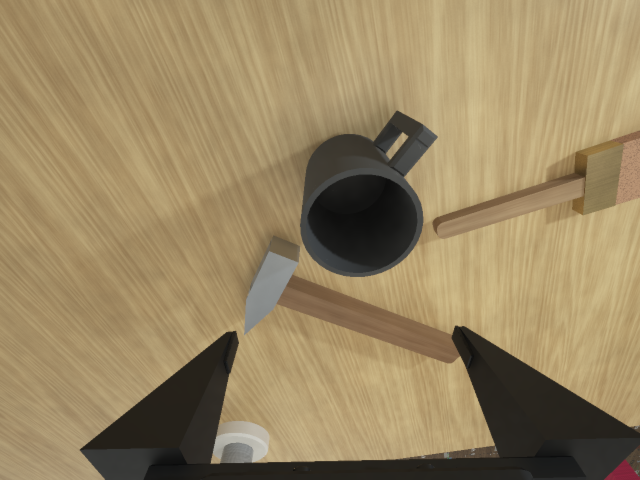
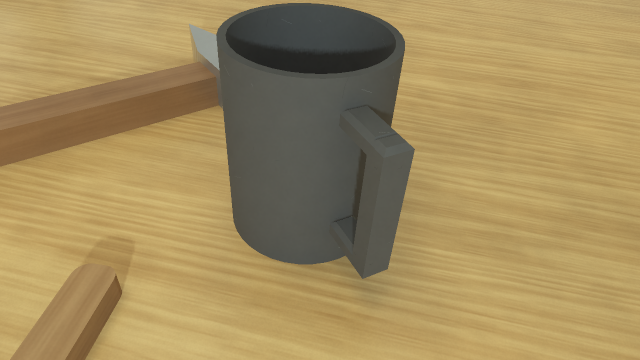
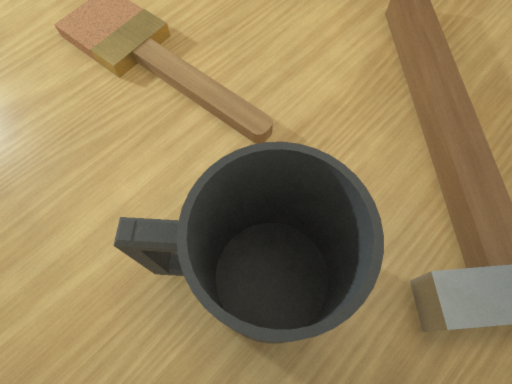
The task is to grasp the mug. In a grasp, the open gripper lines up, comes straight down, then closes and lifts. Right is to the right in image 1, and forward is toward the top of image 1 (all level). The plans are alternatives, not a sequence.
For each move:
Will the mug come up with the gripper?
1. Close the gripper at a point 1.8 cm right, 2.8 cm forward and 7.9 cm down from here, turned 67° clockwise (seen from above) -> Yes.
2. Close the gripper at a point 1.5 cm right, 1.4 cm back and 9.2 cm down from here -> No.
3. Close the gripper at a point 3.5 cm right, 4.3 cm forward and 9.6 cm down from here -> No.
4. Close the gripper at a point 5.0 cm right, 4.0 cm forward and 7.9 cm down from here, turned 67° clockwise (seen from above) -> Yes.
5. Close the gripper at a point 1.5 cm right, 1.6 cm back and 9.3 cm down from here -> No.
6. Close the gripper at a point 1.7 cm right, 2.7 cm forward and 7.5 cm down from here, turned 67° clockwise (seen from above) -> Yes.
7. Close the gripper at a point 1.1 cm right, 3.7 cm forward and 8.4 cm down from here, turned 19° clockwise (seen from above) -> Yes.
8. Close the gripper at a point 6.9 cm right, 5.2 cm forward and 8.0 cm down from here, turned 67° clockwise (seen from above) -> No.
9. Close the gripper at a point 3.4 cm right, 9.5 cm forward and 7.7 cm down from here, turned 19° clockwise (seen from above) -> No.
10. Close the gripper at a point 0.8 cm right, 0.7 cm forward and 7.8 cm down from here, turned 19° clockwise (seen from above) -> Yes.
